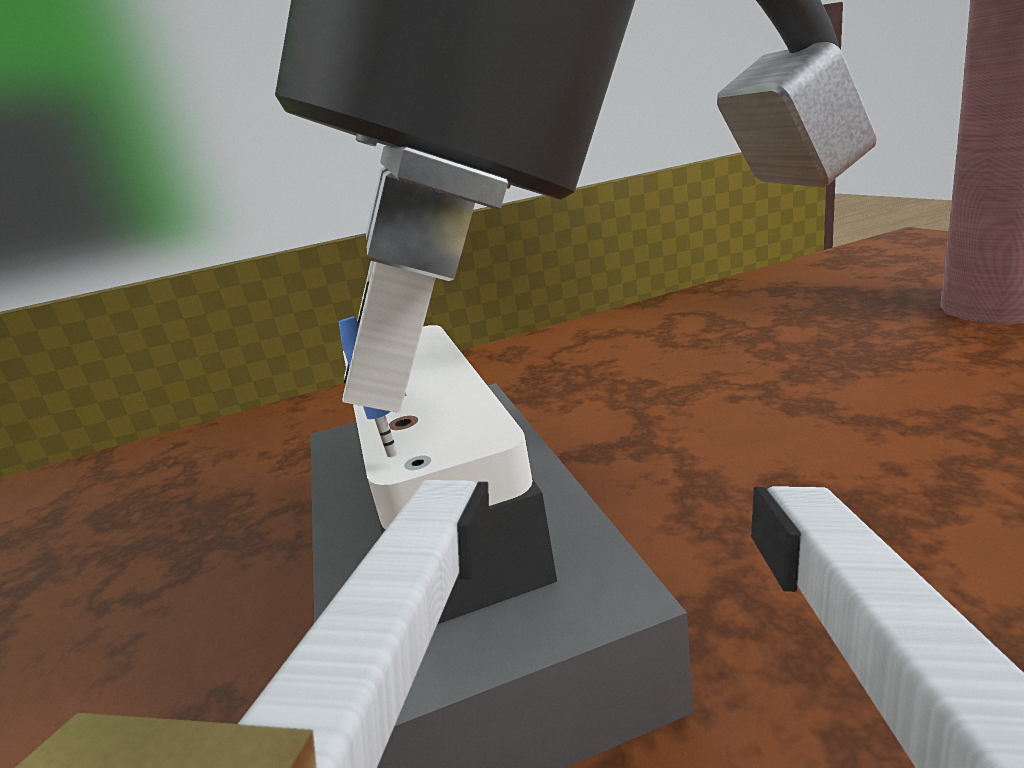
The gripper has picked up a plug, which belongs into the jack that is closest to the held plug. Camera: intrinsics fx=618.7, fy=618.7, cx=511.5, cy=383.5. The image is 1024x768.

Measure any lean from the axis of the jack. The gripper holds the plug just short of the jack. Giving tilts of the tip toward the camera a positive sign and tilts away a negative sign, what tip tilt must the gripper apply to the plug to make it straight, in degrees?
-8°

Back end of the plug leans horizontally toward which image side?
Left

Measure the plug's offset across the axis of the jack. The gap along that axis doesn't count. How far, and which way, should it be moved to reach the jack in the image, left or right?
6.7 mm right

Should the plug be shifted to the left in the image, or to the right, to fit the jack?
It should be shifted to the right.
